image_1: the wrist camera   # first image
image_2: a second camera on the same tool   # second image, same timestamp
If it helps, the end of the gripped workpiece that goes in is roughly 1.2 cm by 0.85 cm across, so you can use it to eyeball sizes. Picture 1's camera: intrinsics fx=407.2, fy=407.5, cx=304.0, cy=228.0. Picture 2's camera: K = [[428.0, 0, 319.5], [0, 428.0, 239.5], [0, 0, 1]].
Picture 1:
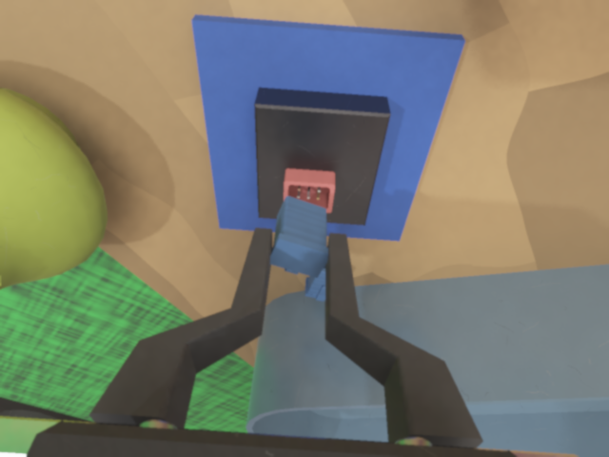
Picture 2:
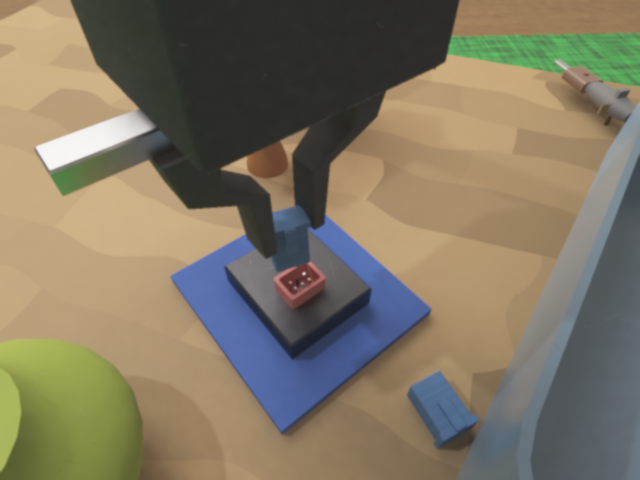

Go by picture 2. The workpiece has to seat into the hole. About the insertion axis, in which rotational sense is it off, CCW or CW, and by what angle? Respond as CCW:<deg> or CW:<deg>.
CW:18
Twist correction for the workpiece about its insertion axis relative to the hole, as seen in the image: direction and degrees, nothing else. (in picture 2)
counterclockwise 18°
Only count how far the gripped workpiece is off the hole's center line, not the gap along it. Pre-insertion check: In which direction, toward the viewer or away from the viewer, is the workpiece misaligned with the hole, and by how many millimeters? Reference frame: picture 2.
Away from the viewer, 1.2 mm
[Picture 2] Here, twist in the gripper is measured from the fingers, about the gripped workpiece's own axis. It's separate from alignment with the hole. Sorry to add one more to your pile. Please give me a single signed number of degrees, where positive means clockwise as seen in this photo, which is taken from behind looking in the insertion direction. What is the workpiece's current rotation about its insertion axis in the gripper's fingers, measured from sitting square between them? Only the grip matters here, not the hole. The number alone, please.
18
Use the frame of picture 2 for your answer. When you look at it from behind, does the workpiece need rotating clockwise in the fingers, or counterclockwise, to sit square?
counterclockwise
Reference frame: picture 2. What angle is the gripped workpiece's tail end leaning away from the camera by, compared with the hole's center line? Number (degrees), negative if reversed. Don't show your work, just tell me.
4
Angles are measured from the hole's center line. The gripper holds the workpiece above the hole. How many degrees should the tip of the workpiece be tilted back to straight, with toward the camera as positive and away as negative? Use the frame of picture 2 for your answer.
-4°
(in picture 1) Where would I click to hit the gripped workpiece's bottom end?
[301, 212]
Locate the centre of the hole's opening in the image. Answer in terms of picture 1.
[308, 197]
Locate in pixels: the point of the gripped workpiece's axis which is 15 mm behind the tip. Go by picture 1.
[299, 249]
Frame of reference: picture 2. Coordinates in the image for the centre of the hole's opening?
[299, 278]
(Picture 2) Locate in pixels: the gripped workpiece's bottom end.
[289, 259]
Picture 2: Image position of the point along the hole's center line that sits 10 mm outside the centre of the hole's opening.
[298, 260]
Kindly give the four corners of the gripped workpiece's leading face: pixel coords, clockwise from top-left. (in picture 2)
[269, 255], [302, 245], [311, 262], [276, 273]
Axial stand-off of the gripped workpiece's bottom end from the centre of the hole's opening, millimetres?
9.6 mm
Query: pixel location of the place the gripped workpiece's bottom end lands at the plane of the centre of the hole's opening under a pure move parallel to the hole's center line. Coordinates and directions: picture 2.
[291, 276]
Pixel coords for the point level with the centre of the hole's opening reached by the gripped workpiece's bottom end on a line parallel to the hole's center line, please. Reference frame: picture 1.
[303, 190]
